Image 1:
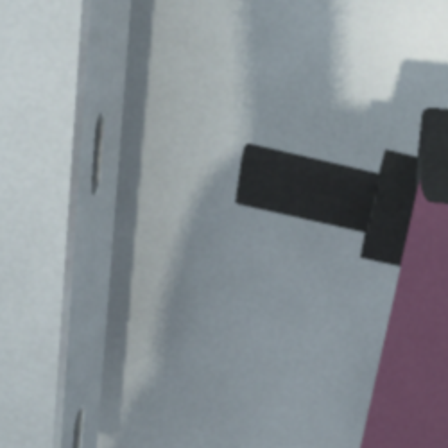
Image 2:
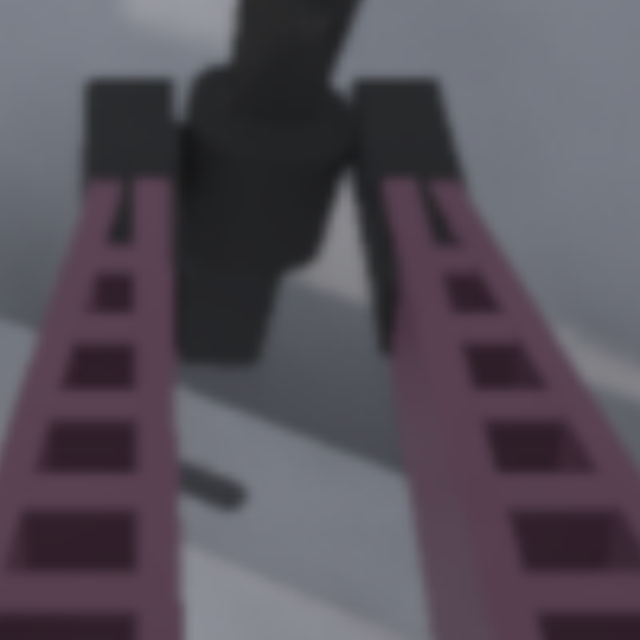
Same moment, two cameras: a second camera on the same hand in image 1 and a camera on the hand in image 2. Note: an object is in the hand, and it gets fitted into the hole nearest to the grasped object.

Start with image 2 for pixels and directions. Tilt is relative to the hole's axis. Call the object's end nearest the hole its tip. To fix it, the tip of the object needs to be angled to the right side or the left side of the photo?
It needs to be angled to the right side.

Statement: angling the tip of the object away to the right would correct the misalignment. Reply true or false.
true

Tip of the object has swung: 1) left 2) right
1

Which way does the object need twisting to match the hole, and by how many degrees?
Clockwise, 25.3°

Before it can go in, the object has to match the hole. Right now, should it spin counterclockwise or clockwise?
clockwise

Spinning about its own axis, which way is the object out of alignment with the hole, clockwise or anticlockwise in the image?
It's out anticlockwise.

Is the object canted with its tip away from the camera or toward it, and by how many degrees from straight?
Tip away from the camera, 1.8°

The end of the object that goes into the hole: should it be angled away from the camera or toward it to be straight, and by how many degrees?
Toward the camera, 1.8°
